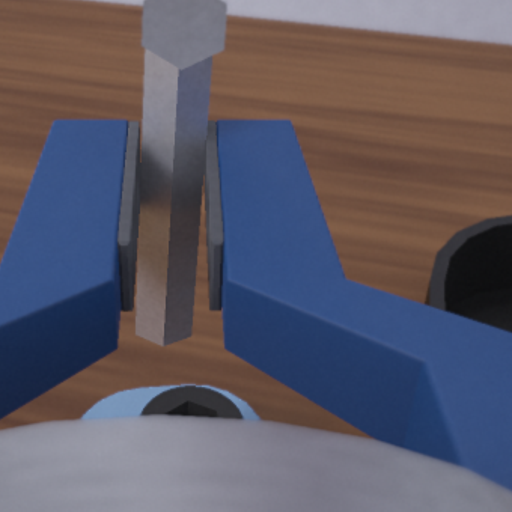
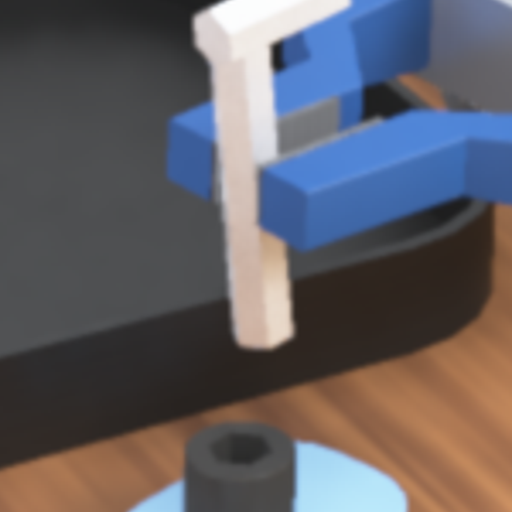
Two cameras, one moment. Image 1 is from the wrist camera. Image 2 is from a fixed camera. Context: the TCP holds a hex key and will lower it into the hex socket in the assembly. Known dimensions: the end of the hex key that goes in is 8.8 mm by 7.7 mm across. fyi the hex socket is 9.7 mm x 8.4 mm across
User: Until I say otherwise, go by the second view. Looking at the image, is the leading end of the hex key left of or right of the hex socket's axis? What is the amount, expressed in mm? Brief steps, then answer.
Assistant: Bottom at [263, 335], hex socket at [240, 448]
Gap along the axis ≈ 20.7 mm
Pushed straight in, it lands at [261, 458]
Its miss has a component of 21.8 px right
Scale that way ≈ 6.86 px/mm
Offset = 21.8 / 6.86 = 3.2 mm
Answer: 3.2 mm right
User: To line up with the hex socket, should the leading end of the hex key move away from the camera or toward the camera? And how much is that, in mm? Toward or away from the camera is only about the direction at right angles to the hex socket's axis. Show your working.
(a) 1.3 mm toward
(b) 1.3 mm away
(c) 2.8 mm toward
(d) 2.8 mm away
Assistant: The second view: bottom at [263, 335], hex socket at [240, 448]
The first view: bottom at [163, 327], hex socket at [191, 425]
Let g be the gap along the axis, d the offset away from the second view's camera, and s the offset to the right in the second view
s ≈ 3.2 mm
In the second view it looks 16.1 mm out along the axis: 0.85 g + 0.52 d = 16.1
In the first view it looks 12.7 mm out along the axis: 0.64 g - 0.49 d - 0.59 s = 12.7
Solving: g = 20.7 mm, d = -2.8 mm
Answer: d
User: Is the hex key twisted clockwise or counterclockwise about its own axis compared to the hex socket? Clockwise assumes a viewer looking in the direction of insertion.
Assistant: Clockwise
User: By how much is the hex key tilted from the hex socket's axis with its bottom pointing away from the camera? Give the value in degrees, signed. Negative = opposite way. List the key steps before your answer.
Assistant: Bottom at [263, 335]
50 mm back along its center line: [237, 29]
If it were straight, that would be at [266, 26]
The difference has a component of 2.4 px toward the camera
At about 3.1 px/mm, that's 2.4 / 3.1 = 0.8 mm
Its top leans asin(0.8 / 50) = 1° that way, so its bottom points away from the camera
Answer: 1
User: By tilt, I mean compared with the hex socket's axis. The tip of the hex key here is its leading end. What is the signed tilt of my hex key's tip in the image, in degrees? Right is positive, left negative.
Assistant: 5°
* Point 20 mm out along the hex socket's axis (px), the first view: [193, 329]
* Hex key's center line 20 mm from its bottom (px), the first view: [170, 205]
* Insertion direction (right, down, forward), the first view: [-0.01, 0.85, 0.53]
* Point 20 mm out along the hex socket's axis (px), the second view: [241, 330]
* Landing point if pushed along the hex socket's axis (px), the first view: [163, 428]
